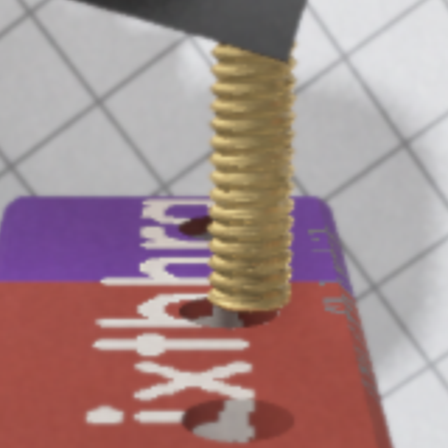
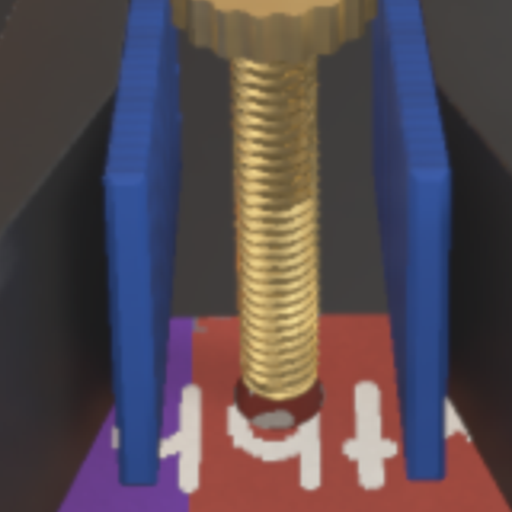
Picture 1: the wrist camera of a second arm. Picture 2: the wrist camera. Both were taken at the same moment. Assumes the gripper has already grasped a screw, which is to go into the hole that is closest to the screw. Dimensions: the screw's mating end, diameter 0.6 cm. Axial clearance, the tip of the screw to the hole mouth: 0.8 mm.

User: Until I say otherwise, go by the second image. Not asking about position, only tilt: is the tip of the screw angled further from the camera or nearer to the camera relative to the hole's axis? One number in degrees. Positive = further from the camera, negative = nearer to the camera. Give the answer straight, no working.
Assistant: 0
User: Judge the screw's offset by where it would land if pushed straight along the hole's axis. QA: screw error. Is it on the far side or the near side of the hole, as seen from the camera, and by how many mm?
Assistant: Far side, 1.4 mm
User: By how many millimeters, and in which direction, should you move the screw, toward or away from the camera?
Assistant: 1.4 mm toward the camera
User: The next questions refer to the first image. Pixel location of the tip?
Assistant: (249, 300)
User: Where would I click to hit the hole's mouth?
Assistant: (228, 311)
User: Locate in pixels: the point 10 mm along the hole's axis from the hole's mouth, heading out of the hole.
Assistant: (230, 172)
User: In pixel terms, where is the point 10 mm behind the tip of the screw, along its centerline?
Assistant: (252, 160)
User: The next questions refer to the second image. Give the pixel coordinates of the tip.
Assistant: (279, 373)
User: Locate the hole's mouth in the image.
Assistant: (278, 394)
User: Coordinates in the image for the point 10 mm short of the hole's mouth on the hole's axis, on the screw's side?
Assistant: (277, 301)
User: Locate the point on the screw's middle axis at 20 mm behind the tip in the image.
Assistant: (276, 179)
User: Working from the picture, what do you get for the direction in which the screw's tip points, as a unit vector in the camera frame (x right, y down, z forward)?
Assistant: [0.01, 0.80, 0.61]
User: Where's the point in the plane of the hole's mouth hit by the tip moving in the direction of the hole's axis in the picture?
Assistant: (279, 380)
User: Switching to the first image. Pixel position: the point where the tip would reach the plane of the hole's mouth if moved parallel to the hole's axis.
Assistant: (249, 311)
